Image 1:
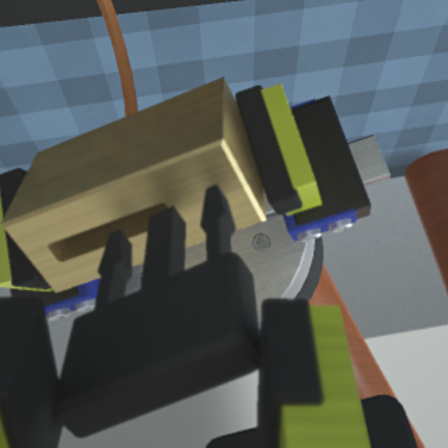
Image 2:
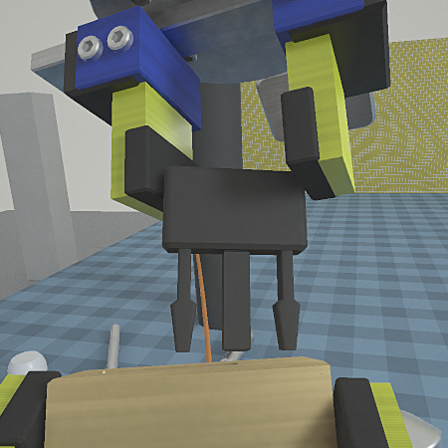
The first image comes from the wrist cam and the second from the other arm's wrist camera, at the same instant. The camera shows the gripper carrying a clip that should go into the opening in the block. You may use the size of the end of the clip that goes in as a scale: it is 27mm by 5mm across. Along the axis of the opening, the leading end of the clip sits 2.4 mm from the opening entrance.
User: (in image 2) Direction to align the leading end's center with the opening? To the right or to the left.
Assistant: left
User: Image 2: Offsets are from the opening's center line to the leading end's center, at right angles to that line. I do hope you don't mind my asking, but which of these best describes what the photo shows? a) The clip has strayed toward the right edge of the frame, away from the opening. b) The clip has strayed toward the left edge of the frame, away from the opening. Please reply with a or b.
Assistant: a
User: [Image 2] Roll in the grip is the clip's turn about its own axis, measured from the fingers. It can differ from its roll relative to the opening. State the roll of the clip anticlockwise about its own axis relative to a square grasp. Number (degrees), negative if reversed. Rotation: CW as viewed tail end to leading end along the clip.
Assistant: 28
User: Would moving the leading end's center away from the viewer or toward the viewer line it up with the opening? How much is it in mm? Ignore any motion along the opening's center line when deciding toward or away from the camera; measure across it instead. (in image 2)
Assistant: toward, 0.1 mm
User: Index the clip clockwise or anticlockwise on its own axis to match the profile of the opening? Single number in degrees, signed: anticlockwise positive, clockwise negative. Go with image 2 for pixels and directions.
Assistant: -4
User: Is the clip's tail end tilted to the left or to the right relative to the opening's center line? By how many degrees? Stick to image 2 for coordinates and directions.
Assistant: right, 2 deg
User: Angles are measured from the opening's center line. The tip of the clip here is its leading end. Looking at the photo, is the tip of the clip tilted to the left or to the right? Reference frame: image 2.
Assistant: To the left.
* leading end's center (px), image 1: (168, 218)
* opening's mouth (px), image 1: (110, 233)
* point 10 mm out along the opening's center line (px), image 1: (101, 268)
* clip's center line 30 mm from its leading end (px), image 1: (158, 343)
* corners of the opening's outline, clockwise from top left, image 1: (45, 245), (164, 201), (176, 221), (59, 263)
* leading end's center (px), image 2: (236, 351)
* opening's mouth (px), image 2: (168, 367)
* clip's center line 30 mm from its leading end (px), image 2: (235, 210)
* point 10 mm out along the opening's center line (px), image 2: (168, 317)
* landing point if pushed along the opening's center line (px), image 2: (236, 363)
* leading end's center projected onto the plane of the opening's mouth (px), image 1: (169, 210)
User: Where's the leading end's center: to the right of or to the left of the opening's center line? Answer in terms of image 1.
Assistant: right
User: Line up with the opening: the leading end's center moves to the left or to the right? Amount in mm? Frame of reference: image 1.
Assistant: left, 10.6 mm
